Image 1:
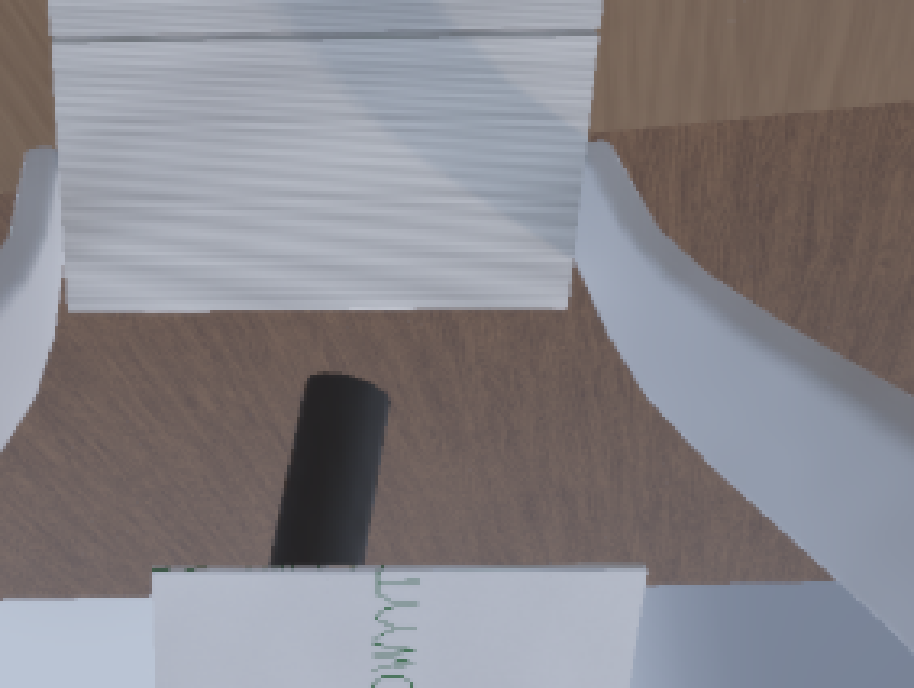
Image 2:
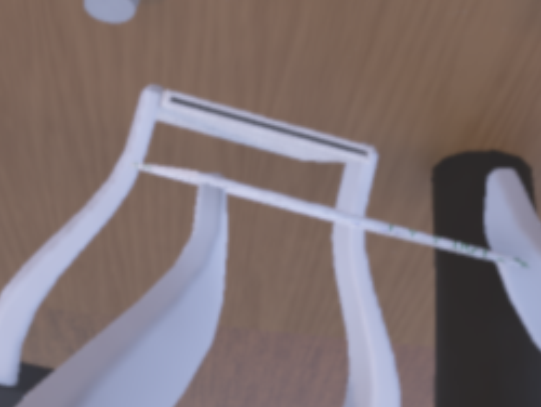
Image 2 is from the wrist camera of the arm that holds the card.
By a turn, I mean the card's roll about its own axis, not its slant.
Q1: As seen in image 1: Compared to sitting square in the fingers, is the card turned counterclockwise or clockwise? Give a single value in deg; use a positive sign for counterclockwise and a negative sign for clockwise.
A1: 16
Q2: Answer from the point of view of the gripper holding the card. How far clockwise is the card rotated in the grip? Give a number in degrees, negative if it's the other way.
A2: 16
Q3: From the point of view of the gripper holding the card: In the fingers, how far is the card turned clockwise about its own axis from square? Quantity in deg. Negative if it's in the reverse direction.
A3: 16
